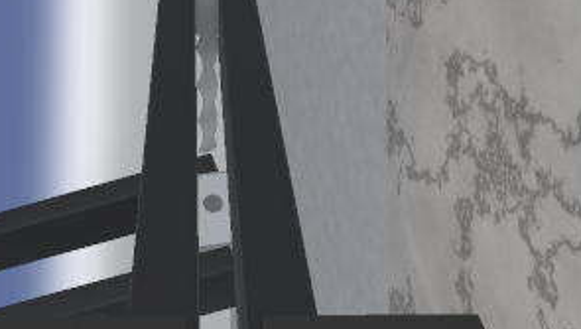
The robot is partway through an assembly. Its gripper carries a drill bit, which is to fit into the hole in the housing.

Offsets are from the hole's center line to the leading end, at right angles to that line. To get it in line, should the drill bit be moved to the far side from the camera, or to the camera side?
To the camera side, 0.8 mm.
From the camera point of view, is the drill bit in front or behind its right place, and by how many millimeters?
Behind, 0.8 mm
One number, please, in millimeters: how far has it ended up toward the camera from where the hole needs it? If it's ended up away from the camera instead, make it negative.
-0.8 mm
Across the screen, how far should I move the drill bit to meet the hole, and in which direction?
1.1 mm to the right
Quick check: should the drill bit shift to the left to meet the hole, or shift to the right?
It should shift to the right.
